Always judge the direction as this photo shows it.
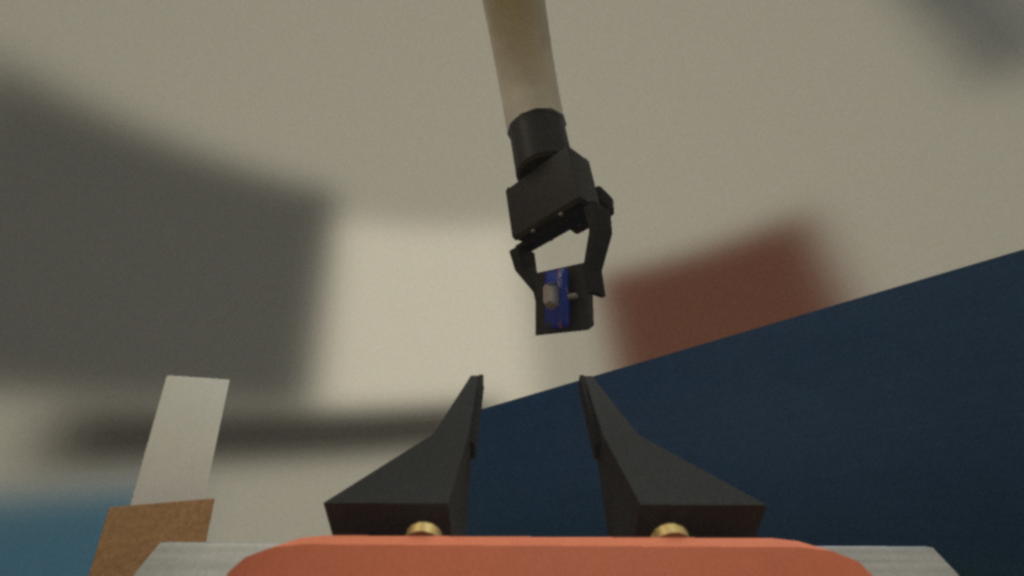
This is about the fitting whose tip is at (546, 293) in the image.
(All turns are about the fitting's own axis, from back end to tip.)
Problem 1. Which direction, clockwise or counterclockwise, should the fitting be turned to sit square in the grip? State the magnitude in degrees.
counterclockwise, 11 deg

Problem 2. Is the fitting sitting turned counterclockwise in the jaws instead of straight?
no
